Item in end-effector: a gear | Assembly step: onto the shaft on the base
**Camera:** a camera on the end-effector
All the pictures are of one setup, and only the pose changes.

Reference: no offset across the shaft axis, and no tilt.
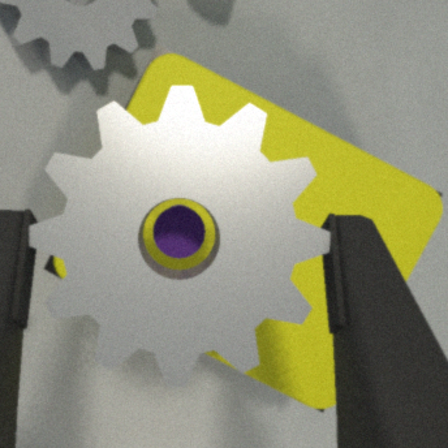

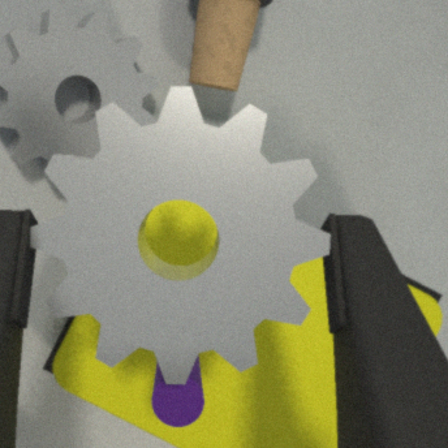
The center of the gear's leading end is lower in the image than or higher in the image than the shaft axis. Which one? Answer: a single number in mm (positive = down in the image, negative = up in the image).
-31.6

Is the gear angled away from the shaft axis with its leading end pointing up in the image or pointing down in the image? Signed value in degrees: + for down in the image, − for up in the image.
-4

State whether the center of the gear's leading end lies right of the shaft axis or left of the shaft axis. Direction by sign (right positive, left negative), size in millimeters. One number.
+0.5

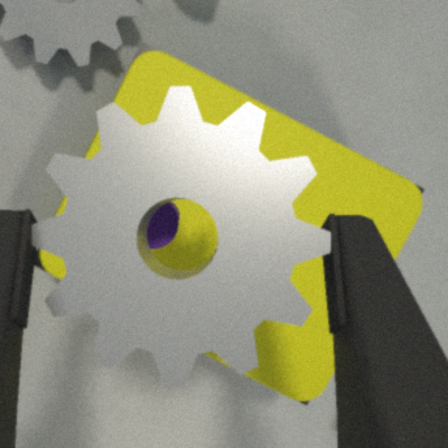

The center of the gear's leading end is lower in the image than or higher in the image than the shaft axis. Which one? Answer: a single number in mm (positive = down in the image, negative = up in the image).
+1.7

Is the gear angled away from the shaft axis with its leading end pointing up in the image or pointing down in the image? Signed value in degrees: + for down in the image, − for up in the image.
+1

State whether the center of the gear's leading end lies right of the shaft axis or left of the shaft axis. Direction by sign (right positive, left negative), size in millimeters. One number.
+5.6

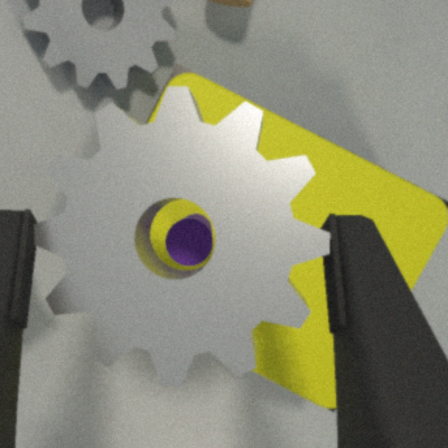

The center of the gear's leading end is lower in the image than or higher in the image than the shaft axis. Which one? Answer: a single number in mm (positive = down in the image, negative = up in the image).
-2.5

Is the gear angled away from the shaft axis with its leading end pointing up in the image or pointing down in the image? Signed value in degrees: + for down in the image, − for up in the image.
0

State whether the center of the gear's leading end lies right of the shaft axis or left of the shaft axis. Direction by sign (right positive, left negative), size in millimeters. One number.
0.0

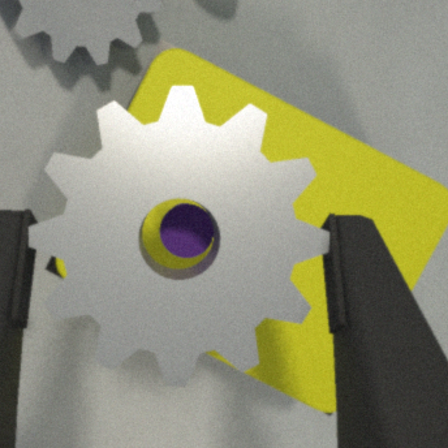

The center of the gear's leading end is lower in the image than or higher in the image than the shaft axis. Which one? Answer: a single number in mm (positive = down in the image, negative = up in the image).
+0.3

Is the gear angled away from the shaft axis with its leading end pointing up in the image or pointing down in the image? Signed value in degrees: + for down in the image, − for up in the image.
-1

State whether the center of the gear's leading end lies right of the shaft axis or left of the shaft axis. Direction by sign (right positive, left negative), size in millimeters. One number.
-1.5
